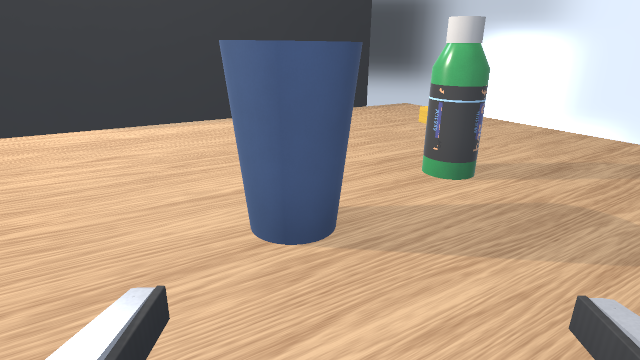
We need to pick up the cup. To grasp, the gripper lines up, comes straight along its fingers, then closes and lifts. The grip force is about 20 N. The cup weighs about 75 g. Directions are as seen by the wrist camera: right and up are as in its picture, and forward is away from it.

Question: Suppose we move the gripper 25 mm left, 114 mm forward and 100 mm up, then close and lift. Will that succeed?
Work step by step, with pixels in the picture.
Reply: Open fingertips: (205, 39) and (380, 42)
Their height above the table: 109 mm
Way in: clear.
The fingers overlap it by 27 mm from their tips.
Width at the pads: 70 mm
Once gripped, the pads press on it about 20° from head-on.
Weight: about 75 g
Center of mass: (292, 143)
The pads can hold that.
Answer: Yes.

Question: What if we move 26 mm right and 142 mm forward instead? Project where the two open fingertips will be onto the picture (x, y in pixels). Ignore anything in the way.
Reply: (305, 226) and (459, 229)

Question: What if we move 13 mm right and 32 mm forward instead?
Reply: (252, 269) and (548, 276)

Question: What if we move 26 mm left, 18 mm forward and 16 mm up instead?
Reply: (98, 222) and (430, 229)

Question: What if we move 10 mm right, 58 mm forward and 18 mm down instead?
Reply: (256, 301) and (498, 307)
